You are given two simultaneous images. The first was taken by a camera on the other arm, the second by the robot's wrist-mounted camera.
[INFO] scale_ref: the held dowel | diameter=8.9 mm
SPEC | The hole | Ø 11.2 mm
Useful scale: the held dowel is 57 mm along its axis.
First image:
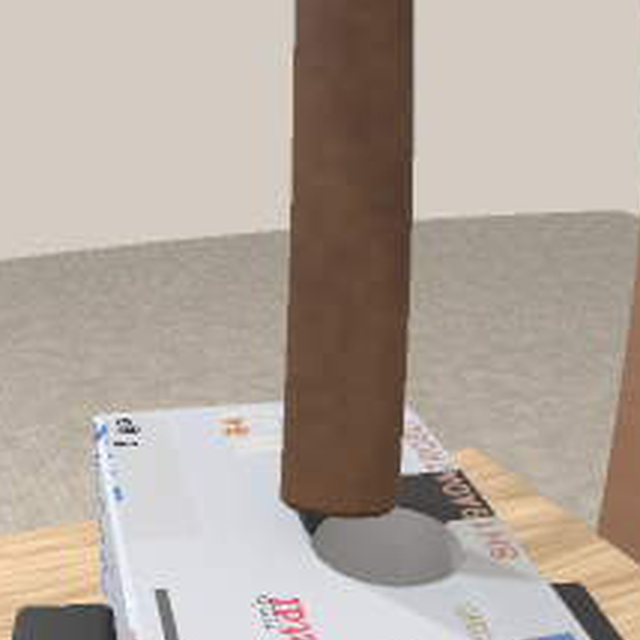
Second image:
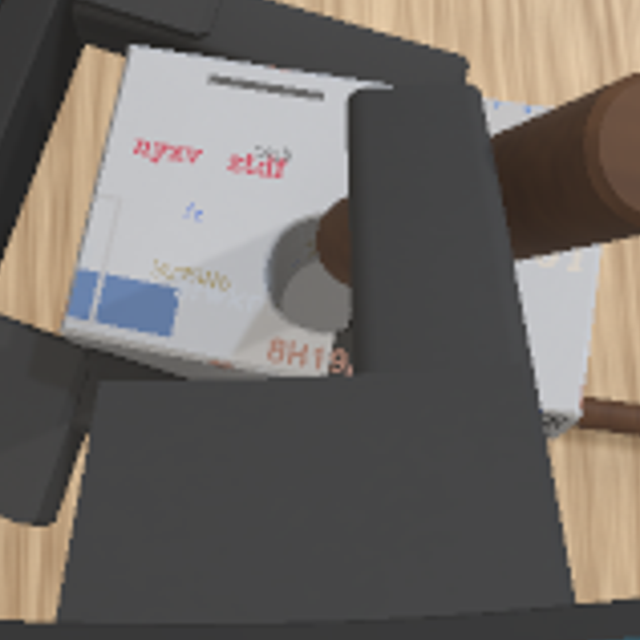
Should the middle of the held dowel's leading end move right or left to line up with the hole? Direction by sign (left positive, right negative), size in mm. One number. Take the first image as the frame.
-4
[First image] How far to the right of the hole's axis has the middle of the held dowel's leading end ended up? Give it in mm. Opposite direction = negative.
-4
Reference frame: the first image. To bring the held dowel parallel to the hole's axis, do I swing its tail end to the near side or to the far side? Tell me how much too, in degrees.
near side, 20°
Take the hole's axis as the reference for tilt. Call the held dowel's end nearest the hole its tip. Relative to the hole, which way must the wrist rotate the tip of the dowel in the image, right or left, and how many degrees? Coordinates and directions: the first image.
Left, 2 degrees
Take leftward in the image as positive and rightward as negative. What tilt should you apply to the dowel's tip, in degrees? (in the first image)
2°
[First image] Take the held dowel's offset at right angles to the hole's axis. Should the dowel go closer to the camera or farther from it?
Closer
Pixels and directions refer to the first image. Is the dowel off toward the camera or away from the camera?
away from the camera
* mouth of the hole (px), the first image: (389, 540)
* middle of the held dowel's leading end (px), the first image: (338, 507)
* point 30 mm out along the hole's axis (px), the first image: (426, 128)
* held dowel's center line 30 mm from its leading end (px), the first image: (353, 103)
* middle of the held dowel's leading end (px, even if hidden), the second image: (360, 242)
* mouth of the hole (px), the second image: (325, 273)
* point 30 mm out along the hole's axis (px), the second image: (305, 187)
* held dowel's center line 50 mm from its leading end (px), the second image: (601, 167)
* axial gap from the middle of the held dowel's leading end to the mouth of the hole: 1 mm
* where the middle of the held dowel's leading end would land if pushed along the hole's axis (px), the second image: (360, 245)
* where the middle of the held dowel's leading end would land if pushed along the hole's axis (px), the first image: (337, 524)
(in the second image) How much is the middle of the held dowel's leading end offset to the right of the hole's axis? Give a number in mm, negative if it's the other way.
3
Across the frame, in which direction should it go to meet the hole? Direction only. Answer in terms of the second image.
left
